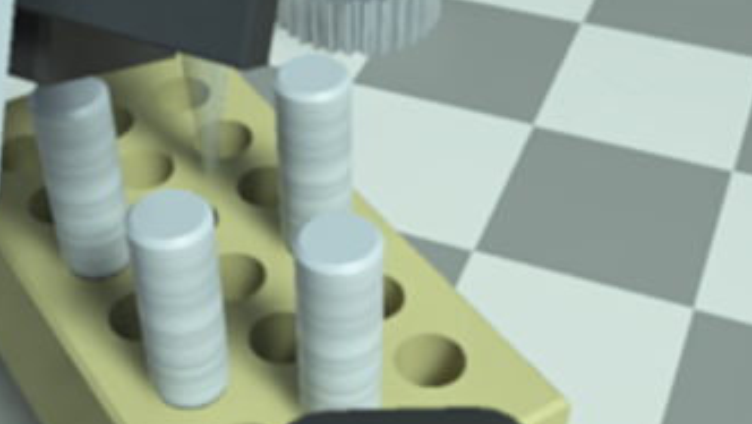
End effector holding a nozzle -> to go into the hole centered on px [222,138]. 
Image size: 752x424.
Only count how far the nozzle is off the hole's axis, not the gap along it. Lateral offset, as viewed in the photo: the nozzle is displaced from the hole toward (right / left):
Left
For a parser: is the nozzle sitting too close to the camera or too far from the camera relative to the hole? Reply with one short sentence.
It is too close to the camera.
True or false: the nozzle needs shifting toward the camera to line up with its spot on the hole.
False
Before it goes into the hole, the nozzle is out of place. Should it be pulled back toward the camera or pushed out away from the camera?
Pushed out
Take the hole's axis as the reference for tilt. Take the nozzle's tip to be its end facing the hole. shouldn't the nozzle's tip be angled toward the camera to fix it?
yes
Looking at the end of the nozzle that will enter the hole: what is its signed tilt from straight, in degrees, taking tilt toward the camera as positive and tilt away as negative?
-5°
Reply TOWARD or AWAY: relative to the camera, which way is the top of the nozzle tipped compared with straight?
TOWARD
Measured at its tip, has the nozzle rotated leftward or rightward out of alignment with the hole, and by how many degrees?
Leftward, 3°
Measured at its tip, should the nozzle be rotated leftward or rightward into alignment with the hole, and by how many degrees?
Rightward, 3°
